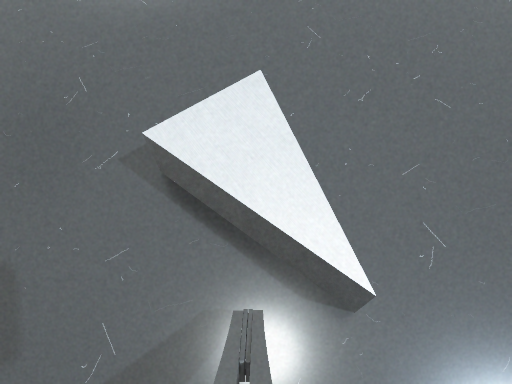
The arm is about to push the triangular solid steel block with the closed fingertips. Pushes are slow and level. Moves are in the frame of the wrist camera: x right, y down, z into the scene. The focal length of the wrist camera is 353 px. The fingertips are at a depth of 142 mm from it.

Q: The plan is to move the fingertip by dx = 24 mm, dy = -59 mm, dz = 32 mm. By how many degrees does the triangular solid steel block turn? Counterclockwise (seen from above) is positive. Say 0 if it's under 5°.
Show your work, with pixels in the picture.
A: The push goes from (248, 317) to (298, 173).
In the picture, it goes mostly up.
The center of mass is at (251, 172).
The push's line passes right of the center of mass.
Pushing up, right of the center of mass, turns it counterclockwise.
Answer: 35

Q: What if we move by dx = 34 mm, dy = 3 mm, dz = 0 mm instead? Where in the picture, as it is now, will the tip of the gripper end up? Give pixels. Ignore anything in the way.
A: (333, 323)
